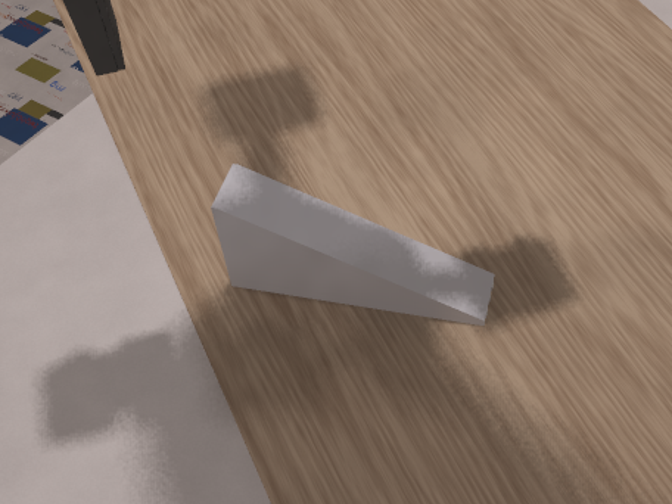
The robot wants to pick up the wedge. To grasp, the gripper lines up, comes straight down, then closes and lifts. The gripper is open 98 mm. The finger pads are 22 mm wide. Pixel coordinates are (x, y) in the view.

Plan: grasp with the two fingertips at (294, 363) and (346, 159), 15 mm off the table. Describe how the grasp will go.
It's held firmly, and lifts cleanly.
